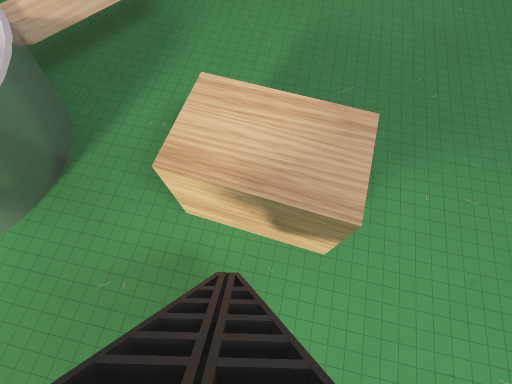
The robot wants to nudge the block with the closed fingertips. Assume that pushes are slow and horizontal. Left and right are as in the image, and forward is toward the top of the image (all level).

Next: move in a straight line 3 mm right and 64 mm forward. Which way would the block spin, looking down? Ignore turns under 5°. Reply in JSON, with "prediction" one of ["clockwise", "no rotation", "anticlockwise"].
{"prediction": "clockwise"}

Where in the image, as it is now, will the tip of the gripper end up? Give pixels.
(239, 152)

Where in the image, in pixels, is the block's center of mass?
(267, 171)

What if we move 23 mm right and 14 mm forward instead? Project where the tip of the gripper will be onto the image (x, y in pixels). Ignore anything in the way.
(281, 251)

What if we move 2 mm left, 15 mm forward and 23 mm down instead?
(228, 257)
